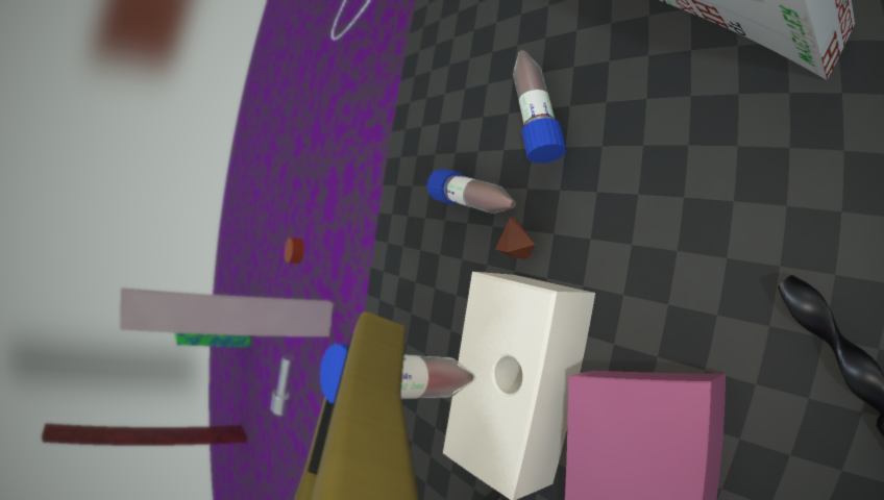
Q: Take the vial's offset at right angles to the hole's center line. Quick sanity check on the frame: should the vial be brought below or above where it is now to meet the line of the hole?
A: Below
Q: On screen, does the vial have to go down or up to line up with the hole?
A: Down
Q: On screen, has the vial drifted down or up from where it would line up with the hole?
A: Up
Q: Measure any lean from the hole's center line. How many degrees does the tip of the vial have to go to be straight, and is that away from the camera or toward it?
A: 7.1°, toward the camera
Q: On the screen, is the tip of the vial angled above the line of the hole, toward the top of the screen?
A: No
